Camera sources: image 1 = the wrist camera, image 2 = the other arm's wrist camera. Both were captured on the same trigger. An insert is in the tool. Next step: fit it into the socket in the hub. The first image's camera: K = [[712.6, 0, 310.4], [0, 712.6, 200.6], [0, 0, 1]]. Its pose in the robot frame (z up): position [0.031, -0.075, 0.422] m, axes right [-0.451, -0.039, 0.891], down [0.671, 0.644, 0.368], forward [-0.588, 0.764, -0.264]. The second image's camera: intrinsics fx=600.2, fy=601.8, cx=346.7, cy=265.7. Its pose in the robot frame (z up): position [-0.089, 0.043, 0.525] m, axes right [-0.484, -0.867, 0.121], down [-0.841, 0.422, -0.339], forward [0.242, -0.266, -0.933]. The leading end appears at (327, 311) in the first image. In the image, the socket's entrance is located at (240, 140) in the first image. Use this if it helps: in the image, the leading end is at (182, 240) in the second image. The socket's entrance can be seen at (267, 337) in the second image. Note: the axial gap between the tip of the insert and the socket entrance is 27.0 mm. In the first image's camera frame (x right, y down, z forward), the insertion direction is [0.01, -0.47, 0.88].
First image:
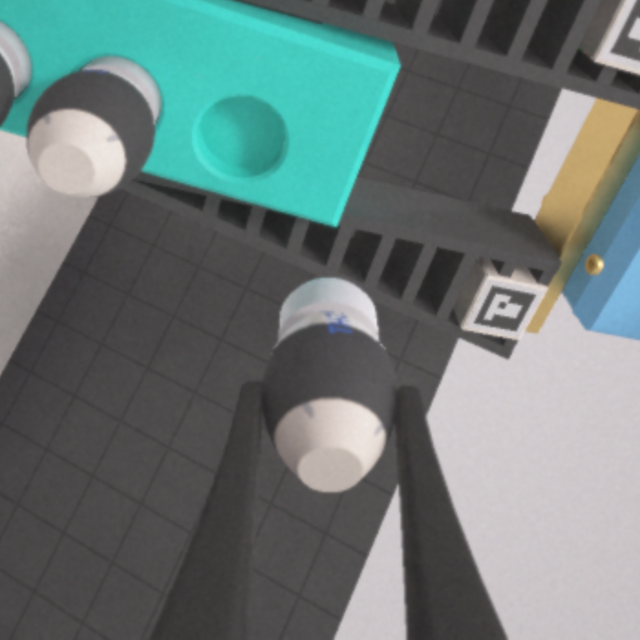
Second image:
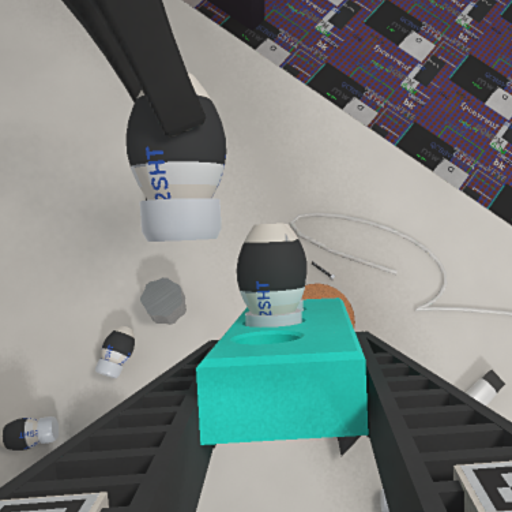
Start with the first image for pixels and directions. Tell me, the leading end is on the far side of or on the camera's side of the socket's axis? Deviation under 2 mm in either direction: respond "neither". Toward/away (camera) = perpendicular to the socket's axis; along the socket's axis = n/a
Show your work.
The first image: leading end at (327, 311), socket at (240, 140)
The second image: leading end at (182, 240), socket at (267, 337)
Let g be the gap along the axis, d the offset away from the first image's camera, and s the offset to the right in the first image
s ≈ 19.6 mm
In the first image it looks 26.3 mm out along the axis: 0.41 g + 0.9 d - 0.15 s = 26.3
In the second image it looks 22.6 mm out along the axis: 0.98 g - 0.02 d - 0.18 s = 22.6
Solving: g = 27.1 mm, d = 20.2 mm
=> far side
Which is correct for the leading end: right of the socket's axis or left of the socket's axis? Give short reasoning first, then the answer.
Leading end at (327, 311), socket at (240, 140)
Gap along the axis ≈ 27.0 mm
Pushed straight in, it lands at (326, 235)
Its miss has a component of 94.4 px right
Scale that way ≈ 4.81 px/mm
Offset = 94.4 / 4.81 = 19.6 mm
=> right
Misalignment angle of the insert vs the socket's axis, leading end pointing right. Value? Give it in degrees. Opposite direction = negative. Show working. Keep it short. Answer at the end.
Leading end at (327, 311)
30 mm back along its center line: (329, 438)
If it were straight, that would be at (329, 438)
The difference has a component of 0.0 px left
At about 6.88 px/mm, that's 0.0 / 6.88 = 0.0 mm
Its rear end leans asin(0.0 / 30) = 0° that way
=> 0
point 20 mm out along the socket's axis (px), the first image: (229, 185)
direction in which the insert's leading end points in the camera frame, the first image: [0.01, -0.47, 0.88]
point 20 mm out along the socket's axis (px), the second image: (263, 261)
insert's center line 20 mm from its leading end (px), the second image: (177, 149)
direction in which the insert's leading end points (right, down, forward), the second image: [0.04, 1.00, 0.07]
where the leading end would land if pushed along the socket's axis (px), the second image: (189, 359)
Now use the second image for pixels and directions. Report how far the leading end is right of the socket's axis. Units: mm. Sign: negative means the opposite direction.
-18.9
